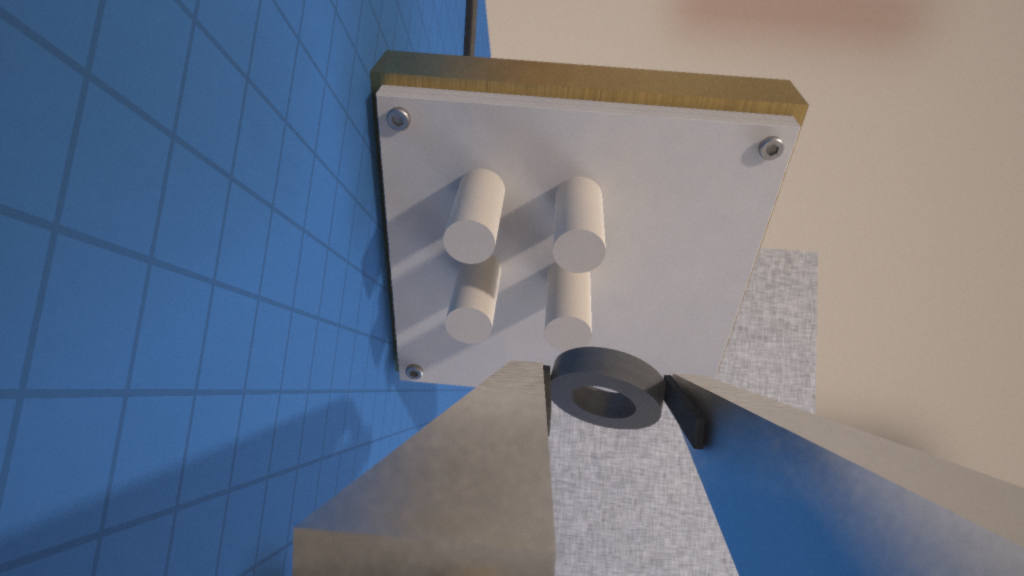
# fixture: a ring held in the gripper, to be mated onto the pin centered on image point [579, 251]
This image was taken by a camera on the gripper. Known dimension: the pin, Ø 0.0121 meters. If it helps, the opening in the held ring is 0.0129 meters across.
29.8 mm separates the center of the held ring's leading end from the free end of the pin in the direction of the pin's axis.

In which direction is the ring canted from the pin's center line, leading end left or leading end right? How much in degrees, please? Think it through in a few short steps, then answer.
Leading end at (608, 376)
10 mm back along its center line: (598, 421)
If it were straight, that would be at (611, 414)
The difference has a component of 12.4 px left
At about 5.3 px/mm, that's 12.4 / 5.3 = 2.3 mm
Its rear end leans asin(2.3 / 10) = 13° that way, so its leading end points right
So: Right, 13 deg
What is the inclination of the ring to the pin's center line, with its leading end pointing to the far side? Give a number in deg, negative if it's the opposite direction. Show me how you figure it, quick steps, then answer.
If it were straight, the ring would be seen about 45° from end-on
It's seen about 62° from end-on
Its rear end leans 62 - 45 = 17° to the far side, so its leading end points to the near side
So: -17
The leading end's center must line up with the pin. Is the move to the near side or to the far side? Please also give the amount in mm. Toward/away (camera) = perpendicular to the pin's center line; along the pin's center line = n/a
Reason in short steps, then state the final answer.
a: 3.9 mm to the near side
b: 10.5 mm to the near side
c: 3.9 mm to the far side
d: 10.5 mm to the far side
Leading end at (608, 376), pin at (579, 251)
Gap along the axis ≈ 29.8 mm
Pushed straight on, it lands at (603, 287)
Its miss has a component of 36.5 px to the far side
Scale that way ≈ 3.49 px/mm
Offset = 36.5 / 3.49 = 10.5 mm
So: b
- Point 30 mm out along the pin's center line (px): (579, 338)
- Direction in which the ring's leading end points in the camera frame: [0.28, -0.79, 0.55]
